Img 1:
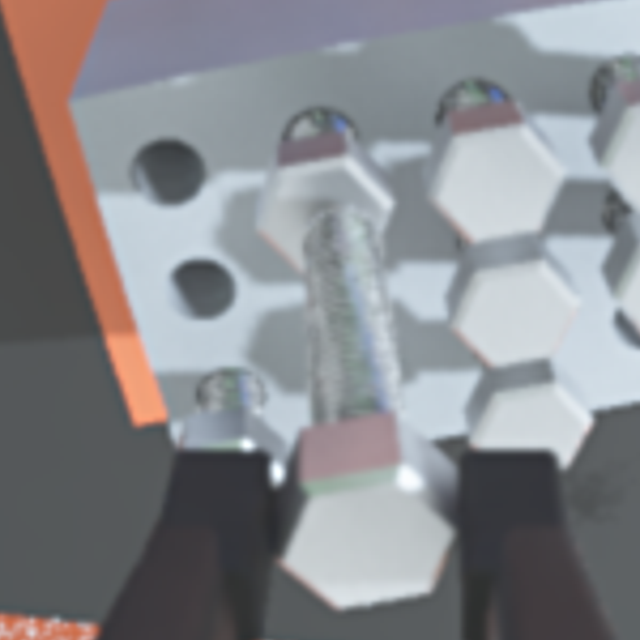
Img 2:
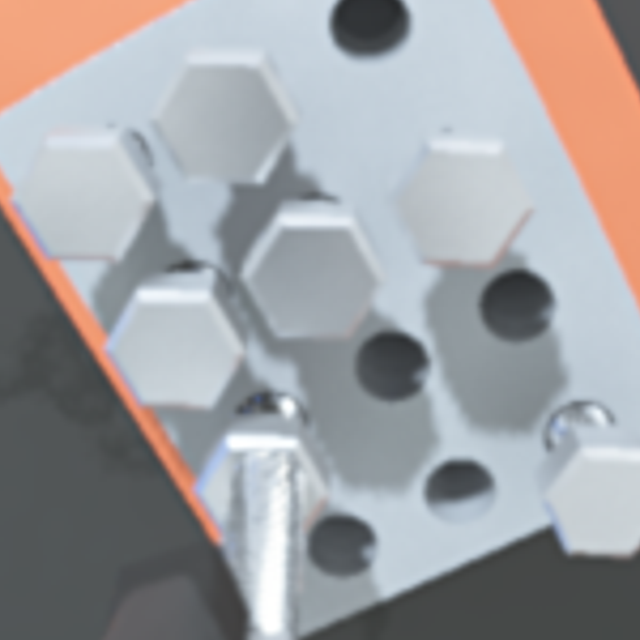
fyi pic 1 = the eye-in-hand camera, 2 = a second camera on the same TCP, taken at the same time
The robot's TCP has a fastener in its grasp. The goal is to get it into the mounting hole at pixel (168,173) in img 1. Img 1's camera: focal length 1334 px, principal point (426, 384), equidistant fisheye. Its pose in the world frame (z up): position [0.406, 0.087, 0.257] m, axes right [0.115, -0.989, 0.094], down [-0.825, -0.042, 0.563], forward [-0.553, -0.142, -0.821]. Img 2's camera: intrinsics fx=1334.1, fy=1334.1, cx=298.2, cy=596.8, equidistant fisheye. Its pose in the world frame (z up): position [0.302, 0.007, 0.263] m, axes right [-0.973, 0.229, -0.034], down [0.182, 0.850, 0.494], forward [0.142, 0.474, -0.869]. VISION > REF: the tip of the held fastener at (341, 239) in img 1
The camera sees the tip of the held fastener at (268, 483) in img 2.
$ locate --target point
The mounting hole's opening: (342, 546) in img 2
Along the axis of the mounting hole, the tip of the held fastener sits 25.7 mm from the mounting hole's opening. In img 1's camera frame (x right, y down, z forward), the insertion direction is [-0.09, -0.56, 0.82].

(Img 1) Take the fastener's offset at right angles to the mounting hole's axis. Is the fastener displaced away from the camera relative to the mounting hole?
No
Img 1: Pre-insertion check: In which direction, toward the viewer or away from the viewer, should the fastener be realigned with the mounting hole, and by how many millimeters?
Away from the viewer, 4.1 mm
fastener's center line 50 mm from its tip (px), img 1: (363, 488)
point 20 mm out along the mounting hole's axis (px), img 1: (156, 238)
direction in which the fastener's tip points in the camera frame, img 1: [-0.09, -0.56, 0.82]
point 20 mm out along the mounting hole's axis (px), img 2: (341, 612)
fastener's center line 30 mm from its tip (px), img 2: (253, 600)
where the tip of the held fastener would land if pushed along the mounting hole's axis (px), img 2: (278, 409)
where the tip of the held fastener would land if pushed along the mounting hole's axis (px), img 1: (334, 154)
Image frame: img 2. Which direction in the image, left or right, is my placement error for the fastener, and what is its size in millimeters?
Left, 10.8 mm
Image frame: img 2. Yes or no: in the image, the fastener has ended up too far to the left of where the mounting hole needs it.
Yes
